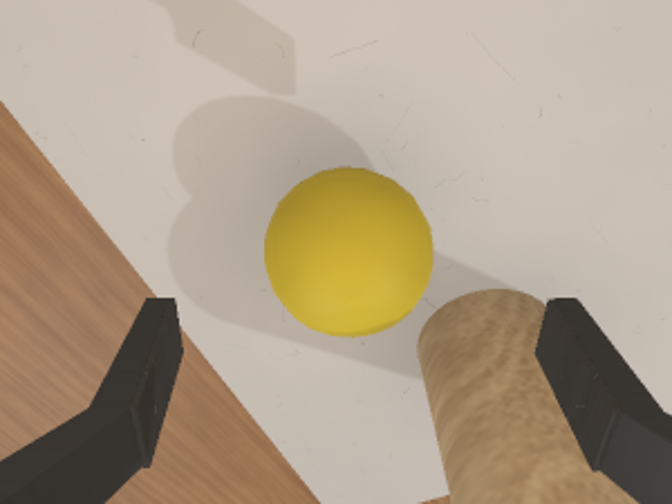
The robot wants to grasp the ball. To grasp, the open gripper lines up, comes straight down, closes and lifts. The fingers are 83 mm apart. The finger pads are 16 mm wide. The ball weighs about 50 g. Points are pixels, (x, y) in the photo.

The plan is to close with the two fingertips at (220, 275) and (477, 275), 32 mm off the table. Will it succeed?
Yes.
